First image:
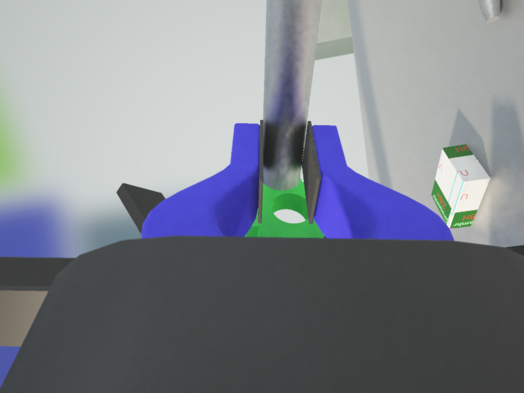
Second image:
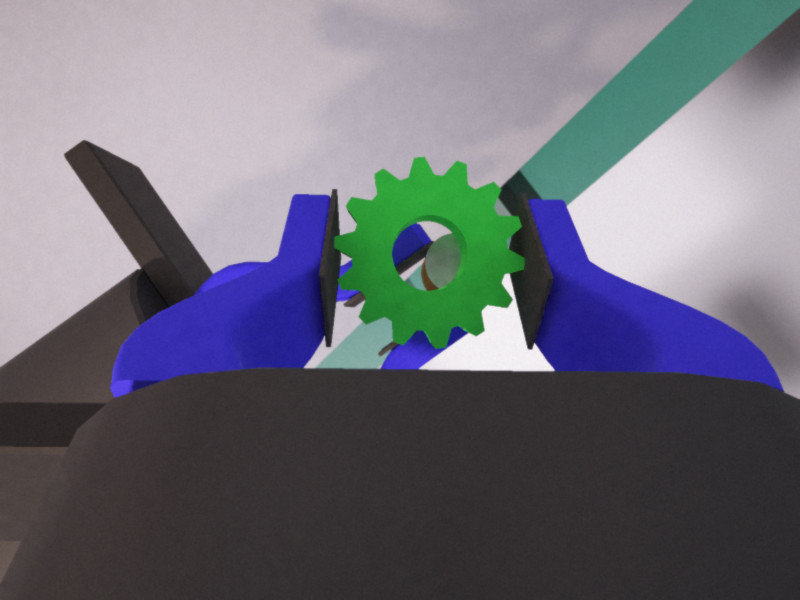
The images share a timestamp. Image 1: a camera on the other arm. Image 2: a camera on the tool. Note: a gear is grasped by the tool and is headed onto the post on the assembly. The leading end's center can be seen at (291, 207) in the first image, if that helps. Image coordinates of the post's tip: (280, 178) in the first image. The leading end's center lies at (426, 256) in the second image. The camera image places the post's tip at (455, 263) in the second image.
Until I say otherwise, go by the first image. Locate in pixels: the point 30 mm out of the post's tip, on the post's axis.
(275, 243)

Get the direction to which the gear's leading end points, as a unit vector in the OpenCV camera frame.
[0.09, -0.69, -0.72]

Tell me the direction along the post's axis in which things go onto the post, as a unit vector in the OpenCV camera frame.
[0.03, -0.75, -0.66]

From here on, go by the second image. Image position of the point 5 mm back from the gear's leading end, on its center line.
(428, 254)

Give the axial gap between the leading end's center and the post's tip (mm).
9 mm

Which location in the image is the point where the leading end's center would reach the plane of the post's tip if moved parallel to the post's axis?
(427, 259)

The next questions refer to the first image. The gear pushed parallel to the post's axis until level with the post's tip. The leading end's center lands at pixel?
(293, 186)

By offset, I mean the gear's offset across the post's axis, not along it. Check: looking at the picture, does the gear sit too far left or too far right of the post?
Too far right

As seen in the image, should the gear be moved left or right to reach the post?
Left

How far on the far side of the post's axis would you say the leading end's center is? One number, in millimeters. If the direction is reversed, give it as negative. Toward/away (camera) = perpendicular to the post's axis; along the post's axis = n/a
-3

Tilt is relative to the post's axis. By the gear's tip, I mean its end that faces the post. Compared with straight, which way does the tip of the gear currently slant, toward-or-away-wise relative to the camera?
Toward the camera

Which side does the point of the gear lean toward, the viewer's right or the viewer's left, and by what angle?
The viewer's right, 4°

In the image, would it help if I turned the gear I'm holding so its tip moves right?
No

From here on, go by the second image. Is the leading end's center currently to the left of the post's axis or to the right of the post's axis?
Left

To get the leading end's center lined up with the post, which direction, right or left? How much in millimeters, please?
Right, 5 mm
